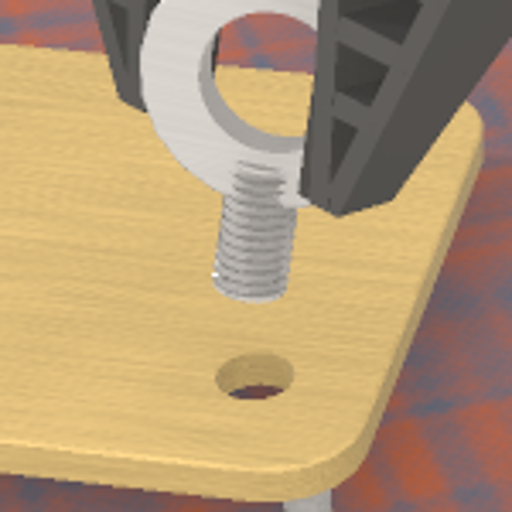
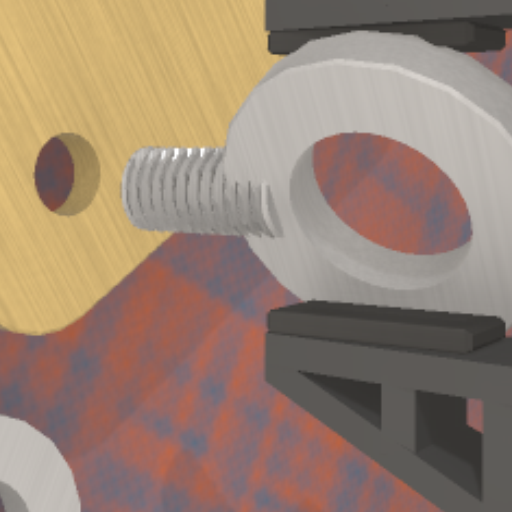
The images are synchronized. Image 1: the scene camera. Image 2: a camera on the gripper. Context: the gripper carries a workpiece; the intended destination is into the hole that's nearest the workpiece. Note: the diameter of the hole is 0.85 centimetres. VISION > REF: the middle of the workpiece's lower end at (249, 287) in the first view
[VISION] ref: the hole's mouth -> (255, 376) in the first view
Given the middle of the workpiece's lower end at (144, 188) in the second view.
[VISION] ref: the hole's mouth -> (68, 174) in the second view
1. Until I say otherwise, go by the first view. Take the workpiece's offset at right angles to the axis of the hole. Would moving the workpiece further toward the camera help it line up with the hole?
No
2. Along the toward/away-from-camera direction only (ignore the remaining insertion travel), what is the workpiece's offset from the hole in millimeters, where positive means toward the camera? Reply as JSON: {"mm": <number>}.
{"mm": 1.4}
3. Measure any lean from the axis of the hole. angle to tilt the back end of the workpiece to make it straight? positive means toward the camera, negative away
+8°
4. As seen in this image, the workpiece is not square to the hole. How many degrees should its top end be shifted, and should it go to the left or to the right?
10 degrees, to the left
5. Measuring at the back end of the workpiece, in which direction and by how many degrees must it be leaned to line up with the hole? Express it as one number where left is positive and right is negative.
+10°
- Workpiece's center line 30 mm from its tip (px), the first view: (285, 22)
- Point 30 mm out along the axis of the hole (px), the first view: (239, 140)
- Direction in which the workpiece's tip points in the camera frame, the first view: [-0.18, 0.91, 0.37]
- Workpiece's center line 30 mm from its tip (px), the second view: (457, 198)
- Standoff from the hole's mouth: 12.6 mm
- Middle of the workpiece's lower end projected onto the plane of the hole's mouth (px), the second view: (61, 185)
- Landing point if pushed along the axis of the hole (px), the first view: (255, 383)
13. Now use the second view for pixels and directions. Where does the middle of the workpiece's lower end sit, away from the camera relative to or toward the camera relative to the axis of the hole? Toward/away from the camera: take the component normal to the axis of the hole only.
Toward
